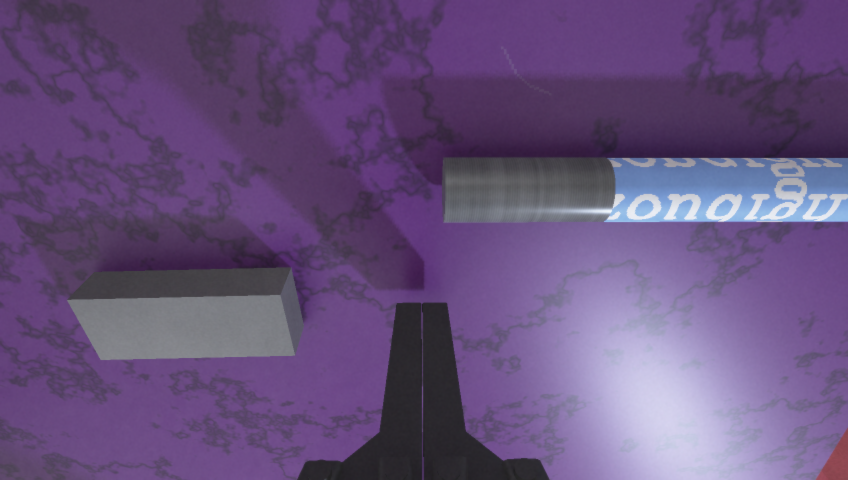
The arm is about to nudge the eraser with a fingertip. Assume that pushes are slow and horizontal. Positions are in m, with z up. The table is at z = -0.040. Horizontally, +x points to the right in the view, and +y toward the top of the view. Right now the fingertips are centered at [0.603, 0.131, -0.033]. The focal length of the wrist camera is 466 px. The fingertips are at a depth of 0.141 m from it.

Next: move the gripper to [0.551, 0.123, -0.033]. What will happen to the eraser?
It slides, and turns clockwise by about 10° (seen from above).

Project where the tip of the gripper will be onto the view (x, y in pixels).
[257, 338]
